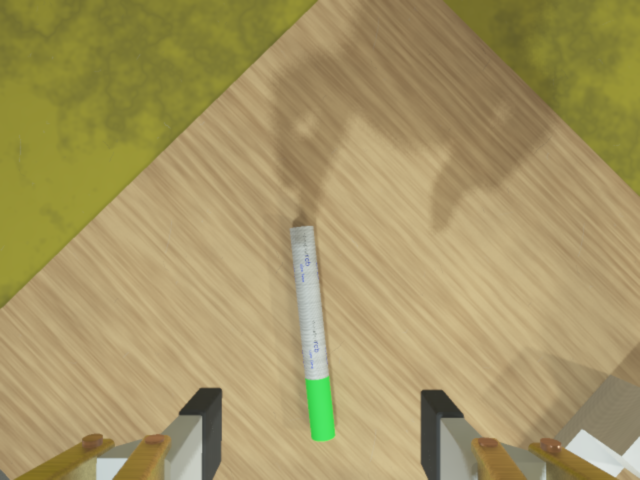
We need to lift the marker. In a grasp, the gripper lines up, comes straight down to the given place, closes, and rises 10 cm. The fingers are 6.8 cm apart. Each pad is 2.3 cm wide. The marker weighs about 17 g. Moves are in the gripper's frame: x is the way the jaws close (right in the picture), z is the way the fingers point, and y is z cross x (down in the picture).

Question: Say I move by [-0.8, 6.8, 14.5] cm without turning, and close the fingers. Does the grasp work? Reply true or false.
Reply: true

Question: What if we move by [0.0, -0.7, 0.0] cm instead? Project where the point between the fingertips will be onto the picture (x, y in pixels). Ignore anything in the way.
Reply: [321, 404]

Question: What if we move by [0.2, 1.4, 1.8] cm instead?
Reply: [327, 444]

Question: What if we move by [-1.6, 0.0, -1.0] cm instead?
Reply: [270, 438]

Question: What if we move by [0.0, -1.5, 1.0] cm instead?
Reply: [321, 373]

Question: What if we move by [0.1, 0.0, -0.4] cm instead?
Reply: [322, 430]

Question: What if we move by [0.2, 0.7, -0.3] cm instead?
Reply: [325, 449]
